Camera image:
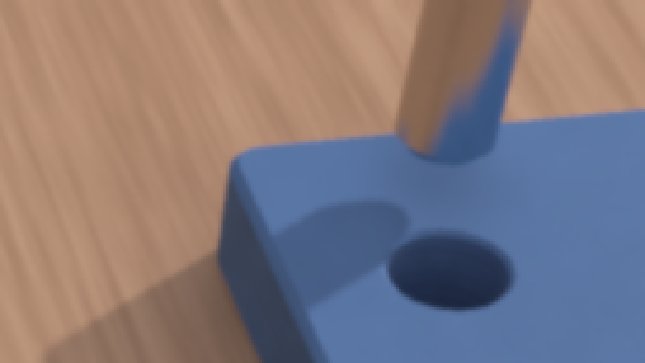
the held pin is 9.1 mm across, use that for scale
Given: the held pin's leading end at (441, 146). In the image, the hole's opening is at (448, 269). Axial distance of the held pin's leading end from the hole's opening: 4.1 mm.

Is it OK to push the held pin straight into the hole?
No. Tilt the held pin's tail end 3° to the left and 7° toward the viewer, pivoting on its tip. Move the held pin 3 mm to the right and 12 mm toward the viewer. Then push it straight in.
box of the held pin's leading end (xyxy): [404, 128, 478, 165]
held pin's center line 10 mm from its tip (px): (466, 45)
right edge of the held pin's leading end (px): (478, 153)
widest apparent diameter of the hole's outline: 125 px
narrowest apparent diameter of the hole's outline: 74 px
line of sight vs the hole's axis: 54°
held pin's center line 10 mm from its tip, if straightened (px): (459, 51)
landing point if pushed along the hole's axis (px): (434, 184)
